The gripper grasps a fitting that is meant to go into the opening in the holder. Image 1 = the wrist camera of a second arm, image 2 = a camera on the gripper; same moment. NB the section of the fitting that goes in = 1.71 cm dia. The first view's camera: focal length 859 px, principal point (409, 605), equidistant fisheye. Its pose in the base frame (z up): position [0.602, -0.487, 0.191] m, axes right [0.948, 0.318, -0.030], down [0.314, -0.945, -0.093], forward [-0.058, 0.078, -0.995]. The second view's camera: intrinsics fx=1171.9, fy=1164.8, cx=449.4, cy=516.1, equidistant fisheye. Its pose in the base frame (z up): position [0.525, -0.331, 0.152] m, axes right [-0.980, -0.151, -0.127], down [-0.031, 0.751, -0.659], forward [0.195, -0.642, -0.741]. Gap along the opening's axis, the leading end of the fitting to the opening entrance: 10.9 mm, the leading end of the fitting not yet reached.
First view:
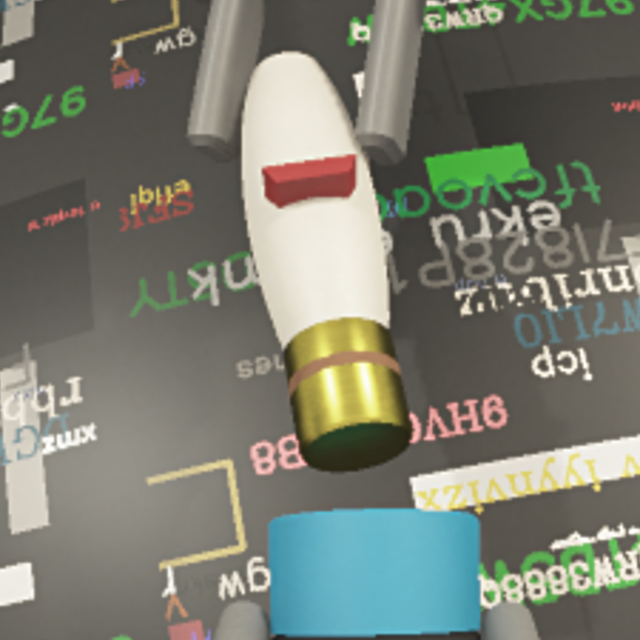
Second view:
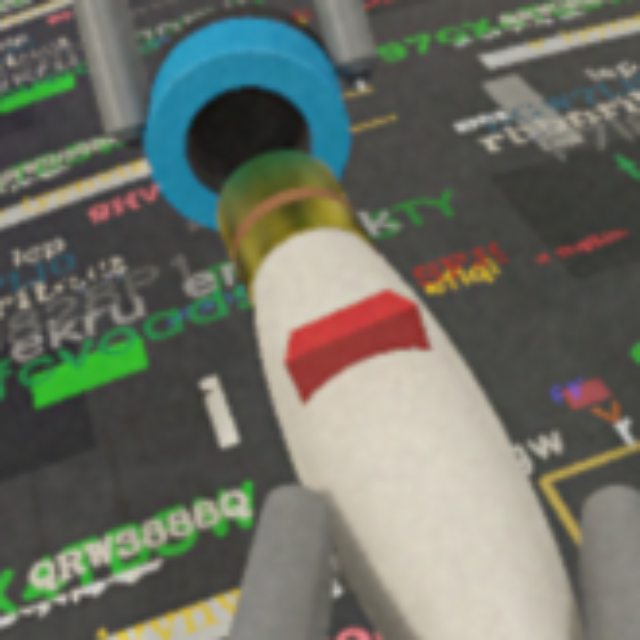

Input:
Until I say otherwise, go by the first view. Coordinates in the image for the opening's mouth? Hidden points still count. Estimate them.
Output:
(373, 519)
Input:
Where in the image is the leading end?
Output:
(357, 448)
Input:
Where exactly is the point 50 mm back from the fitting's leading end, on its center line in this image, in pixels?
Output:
(308, 195)
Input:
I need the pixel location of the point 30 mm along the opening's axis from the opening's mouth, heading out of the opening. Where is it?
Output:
(370, 314)
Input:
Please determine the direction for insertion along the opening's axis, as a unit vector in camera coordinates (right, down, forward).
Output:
[0.02, 1.00, 0.01]
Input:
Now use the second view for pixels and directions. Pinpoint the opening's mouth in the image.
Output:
(248, 144)
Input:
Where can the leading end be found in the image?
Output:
(275, 200)
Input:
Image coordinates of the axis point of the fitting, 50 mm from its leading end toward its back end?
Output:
(406, 466)
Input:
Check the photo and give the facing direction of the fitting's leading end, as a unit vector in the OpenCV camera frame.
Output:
[-0.38, -0.75, 0.54]
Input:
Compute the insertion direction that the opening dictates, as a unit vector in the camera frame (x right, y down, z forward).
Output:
[-0.17, -0.65, 0.74]
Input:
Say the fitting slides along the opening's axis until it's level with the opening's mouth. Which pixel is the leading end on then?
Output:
(272, 169)
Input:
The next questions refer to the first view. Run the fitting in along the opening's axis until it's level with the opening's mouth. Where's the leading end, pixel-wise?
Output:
(358, 522)
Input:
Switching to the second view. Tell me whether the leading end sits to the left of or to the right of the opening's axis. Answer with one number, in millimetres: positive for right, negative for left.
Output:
3
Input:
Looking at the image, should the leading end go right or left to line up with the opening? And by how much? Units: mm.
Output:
Left, 3 mm
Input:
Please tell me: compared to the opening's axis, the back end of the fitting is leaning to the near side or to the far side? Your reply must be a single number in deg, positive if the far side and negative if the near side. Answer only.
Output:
13
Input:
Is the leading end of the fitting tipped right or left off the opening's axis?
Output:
Left
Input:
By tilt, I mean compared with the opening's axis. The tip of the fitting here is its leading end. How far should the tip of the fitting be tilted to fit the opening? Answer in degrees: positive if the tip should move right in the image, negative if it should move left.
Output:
+12°
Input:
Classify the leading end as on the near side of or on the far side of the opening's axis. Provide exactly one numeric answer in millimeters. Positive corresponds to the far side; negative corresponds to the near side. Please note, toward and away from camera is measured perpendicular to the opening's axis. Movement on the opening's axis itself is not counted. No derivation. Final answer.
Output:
4
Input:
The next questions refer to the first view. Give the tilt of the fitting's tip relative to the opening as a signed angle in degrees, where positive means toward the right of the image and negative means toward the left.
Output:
+9°
